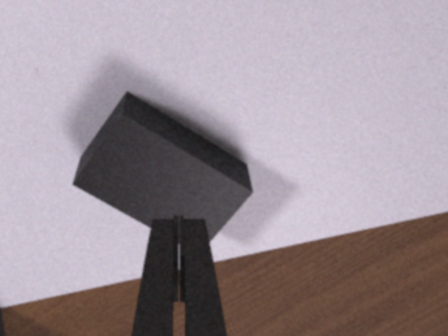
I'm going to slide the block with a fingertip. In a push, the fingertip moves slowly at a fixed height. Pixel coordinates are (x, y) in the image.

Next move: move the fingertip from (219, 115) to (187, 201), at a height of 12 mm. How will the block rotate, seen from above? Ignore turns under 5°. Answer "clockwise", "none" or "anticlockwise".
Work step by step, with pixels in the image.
In the image, it goes mostly down.
The center of mass is at (163, 173).
The push's line passes right of the center of mass.
Pushing down, right of the center of mass, turns it clockwise.
Answer: clockwise
